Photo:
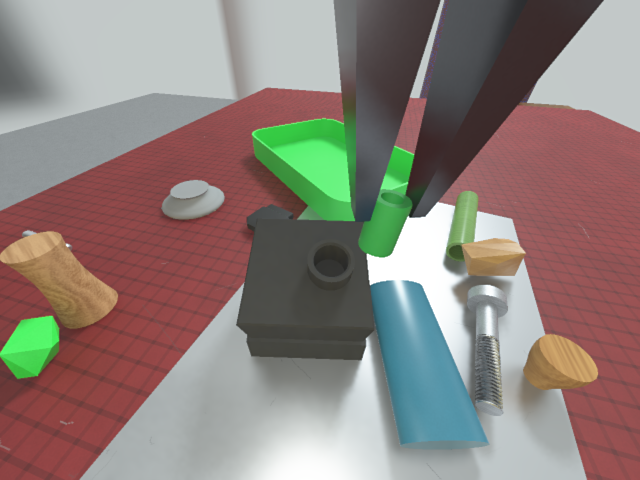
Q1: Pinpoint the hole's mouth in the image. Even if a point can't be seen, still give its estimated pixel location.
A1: [331, 259]

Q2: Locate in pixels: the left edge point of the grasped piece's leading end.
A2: [358, 240]

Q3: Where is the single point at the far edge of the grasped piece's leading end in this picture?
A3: [377, 235]

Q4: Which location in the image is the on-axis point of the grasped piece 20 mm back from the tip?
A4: [390, 204]

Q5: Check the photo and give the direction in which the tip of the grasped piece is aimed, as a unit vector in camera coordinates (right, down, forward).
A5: [-0.12, 0.80, 0.59]

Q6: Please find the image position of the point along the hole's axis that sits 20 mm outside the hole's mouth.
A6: [334, 237]

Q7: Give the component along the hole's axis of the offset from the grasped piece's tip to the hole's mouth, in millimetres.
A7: 18.9 mm

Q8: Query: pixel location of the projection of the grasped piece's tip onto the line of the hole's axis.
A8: [333, 239]

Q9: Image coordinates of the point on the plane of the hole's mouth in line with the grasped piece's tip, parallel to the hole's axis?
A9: [367, 265]

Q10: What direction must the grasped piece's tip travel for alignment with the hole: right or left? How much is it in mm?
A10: left, 17.2 mm

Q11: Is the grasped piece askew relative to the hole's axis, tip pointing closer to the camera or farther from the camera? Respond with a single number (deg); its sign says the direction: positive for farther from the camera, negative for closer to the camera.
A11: -21

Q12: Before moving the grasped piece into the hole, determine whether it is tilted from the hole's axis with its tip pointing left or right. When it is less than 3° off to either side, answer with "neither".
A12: neither
